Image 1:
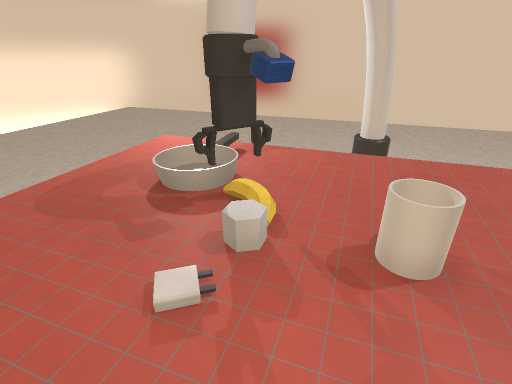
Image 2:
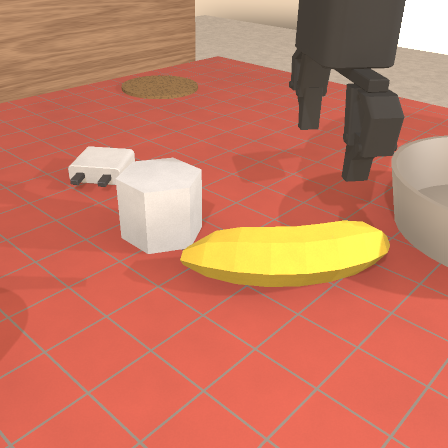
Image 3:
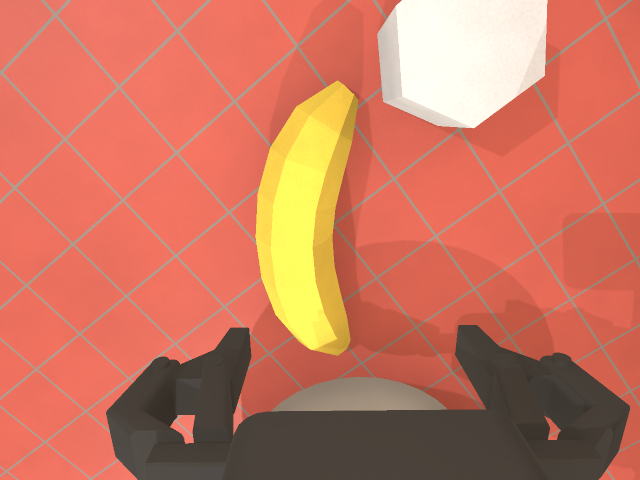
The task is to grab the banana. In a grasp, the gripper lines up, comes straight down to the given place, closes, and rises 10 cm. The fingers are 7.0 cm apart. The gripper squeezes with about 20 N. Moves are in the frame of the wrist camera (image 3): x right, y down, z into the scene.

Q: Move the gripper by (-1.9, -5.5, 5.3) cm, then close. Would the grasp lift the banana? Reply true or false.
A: true

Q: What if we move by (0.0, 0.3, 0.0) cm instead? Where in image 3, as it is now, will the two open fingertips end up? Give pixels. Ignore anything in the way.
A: (250, 352) and (456, 350)

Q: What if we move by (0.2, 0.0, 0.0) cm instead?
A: (254, 342) and (460, 340)

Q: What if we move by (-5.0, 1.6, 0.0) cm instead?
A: (104, 390) and (310, 388)

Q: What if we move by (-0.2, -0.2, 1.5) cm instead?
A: (250, 327) and (436, 325)

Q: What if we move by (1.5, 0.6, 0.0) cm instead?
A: (293, 360) and (499, 358)

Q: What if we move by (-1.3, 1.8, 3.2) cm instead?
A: (232, 364) and (398, 363)

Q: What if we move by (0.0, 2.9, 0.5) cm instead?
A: (252, 421) and (451, 419)
